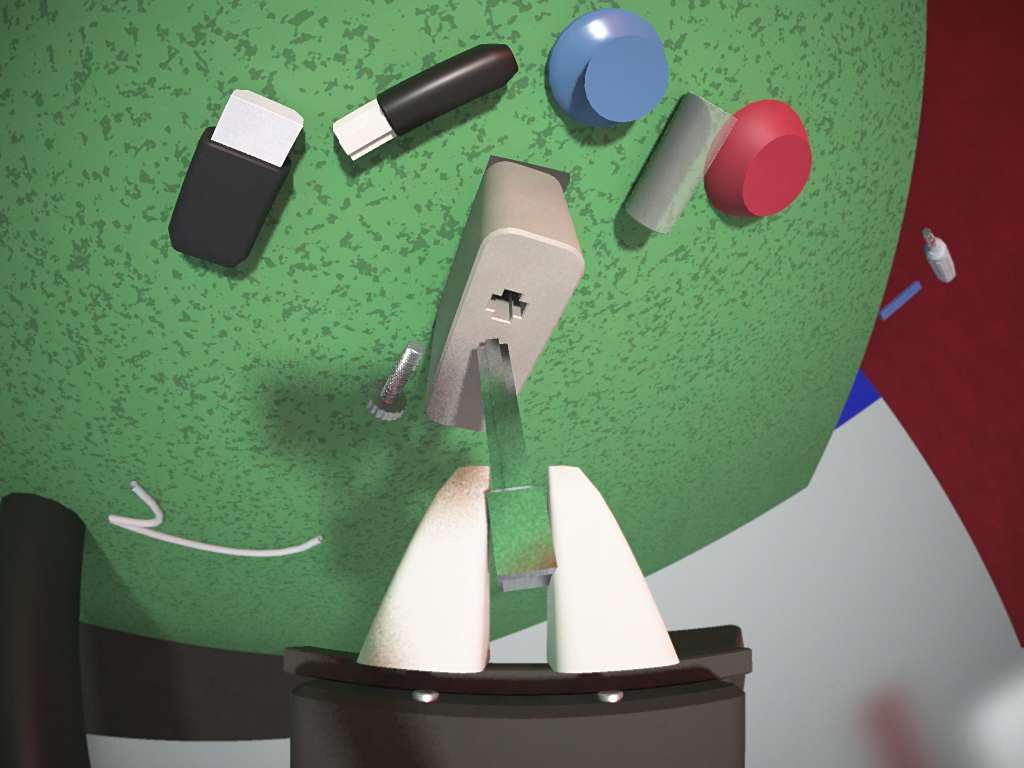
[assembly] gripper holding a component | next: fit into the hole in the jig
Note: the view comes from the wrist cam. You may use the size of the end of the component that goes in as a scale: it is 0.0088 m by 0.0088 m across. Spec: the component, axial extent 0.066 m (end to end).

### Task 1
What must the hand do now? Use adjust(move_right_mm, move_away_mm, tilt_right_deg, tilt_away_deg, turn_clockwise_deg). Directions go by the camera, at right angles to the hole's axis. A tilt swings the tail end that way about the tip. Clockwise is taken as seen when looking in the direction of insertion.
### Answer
adjust(4.4, -11.7, -6, -6, 20)
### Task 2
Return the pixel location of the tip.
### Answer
(492, 348)
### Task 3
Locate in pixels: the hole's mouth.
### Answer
(507, 306)
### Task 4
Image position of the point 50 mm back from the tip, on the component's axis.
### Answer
(516, 513)
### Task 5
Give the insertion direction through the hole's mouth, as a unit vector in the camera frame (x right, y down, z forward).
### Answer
[-0.03, -0.72, 0.70]
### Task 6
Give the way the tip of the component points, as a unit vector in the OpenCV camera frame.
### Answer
[-0.13, -0.78, 0.61]
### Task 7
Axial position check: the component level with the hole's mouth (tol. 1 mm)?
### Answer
no
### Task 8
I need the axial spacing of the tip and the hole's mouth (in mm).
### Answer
4.2 mm
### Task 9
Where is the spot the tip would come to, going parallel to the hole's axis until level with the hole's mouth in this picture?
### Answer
(492, 339)
